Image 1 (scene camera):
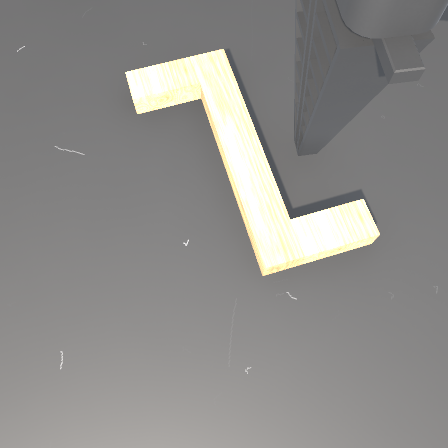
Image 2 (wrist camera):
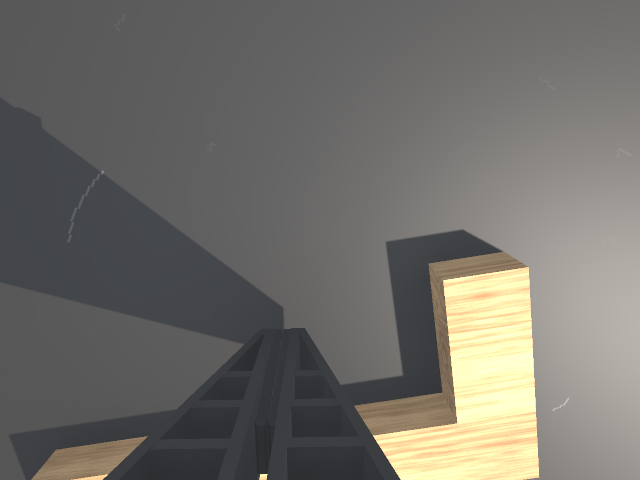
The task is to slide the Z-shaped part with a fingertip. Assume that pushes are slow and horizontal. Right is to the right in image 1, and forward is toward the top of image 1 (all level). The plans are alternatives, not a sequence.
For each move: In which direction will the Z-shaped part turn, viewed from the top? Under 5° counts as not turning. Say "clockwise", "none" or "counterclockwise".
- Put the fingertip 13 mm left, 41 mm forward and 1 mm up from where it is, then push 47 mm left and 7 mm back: counterclockwise
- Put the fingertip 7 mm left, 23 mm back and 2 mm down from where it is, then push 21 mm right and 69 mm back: clockwise
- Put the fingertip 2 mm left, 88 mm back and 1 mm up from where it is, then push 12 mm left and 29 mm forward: none
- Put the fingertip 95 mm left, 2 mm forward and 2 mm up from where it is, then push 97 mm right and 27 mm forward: clockwise
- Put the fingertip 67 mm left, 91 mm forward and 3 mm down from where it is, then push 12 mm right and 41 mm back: none
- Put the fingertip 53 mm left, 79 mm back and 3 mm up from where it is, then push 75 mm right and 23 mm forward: counterclockwise
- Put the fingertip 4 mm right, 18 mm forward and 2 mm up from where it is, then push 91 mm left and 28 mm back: counterclockwise
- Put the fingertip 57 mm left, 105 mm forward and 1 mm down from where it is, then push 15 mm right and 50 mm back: none
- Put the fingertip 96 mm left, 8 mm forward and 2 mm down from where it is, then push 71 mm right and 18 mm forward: clockwise
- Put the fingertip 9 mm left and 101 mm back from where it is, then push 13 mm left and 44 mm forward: none
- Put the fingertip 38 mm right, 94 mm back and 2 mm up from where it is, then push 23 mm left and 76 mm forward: counterclockwise
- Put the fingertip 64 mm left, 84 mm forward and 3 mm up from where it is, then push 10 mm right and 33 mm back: none
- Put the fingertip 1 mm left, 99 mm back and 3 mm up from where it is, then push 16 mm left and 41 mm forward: none
